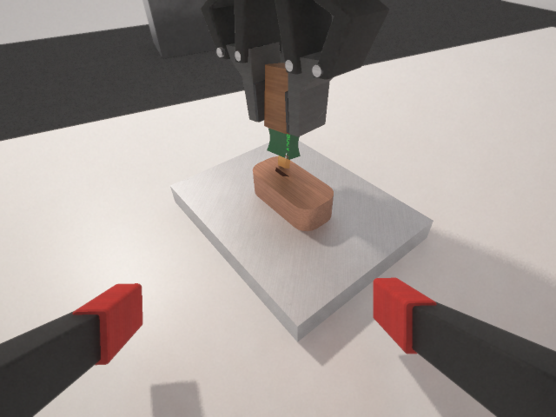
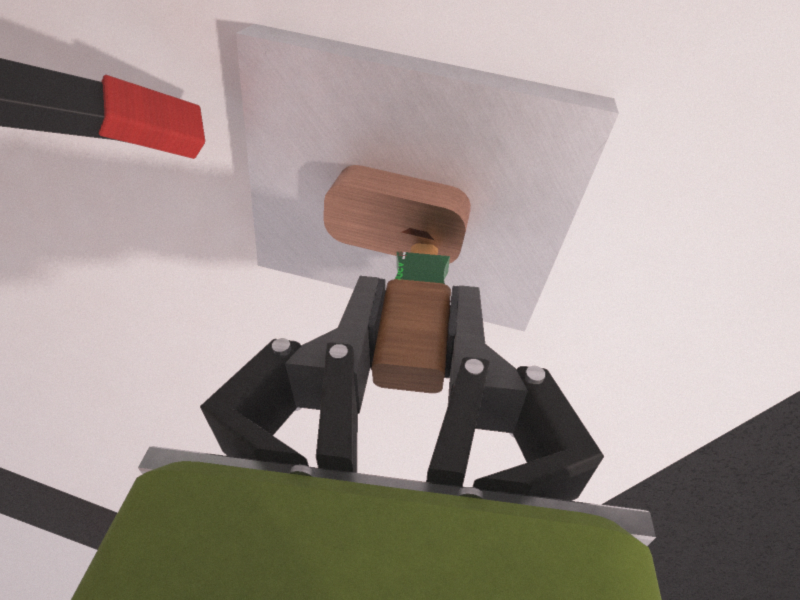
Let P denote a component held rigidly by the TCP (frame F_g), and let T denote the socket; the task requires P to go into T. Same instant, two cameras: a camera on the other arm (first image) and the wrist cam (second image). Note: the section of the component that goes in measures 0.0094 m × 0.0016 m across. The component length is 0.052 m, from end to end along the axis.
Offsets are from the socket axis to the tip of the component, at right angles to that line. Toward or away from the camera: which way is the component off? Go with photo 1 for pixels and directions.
Away from the camera
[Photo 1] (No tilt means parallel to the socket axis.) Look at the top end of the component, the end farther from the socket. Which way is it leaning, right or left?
Right
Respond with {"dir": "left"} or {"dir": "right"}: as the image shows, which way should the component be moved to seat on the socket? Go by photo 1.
{"dir": "left"}
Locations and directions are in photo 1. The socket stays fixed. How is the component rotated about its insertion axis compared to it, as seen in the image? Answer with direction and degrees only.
counterclockwise 5 degrees
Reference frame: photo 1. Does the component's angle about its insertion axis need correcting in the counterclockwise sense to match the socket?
No.
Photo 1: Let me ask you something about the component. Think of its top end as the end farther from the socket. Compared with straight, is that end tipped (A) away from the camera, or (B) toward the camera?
A
